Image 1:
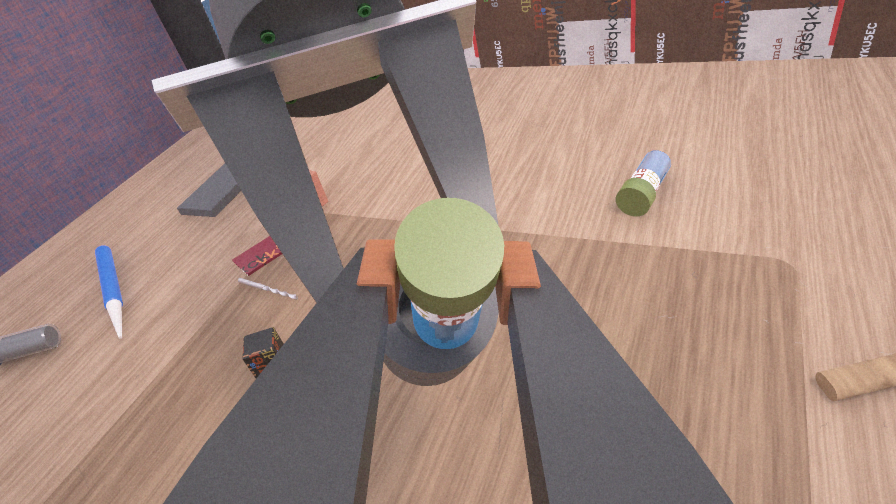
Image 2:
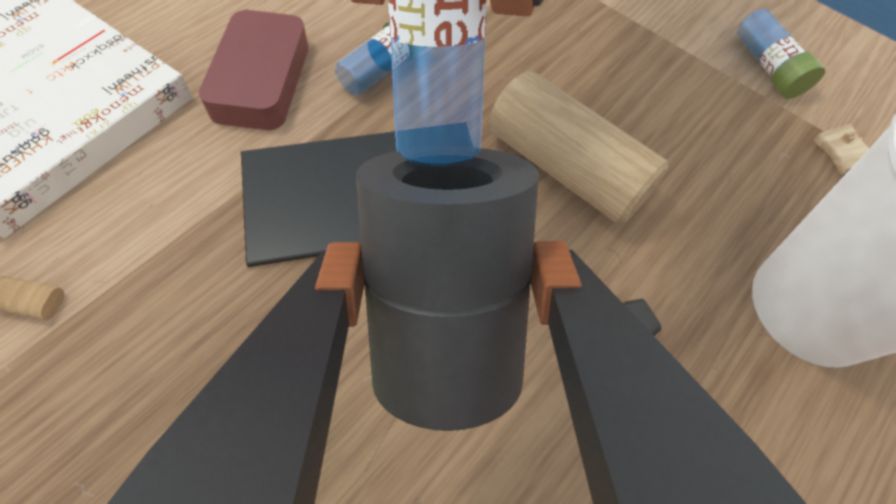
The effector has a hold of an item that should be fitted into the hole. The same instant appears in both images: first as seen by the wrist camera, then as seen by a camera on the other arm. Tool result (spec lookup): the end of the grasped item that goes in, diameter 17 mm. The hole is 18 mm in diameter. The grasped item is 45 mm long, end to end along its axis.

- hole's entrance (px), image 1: [432, 305]
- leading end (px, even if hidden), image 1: [445, 317]
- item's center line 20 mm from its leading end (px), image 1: [447, 292]
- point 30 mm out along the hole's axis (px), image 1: [437, 276]
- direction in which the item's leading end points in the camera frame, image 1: [-0.02, 0.40, 0.92]
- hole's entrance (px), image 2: [447, 170]
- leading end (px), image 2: [438, 150]
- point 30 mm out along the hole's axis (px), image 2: [447, 3]
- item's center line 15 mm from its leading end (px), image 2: [438, 75]
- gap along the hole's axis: 2.7 mm
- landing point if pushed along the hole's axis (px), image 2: [438, 163]
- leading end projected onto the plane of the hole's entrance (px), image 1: [445, 319]
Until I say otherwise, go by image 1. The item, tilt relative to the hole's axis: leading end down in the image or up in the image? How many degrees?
down, 6 degrees
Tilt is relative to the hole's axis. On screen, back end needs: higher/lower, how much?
Lower, 6°
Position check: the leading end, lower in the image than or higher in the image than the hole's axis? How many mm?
lower, 3.9 mm
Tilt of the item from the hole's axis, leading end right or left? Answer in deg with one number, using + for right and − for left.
3
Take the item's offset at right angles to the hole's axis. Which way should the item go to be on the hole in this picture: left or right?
left
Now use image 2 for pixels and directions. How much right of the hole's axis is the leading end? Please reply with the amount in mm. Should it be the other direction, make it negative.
-1.8
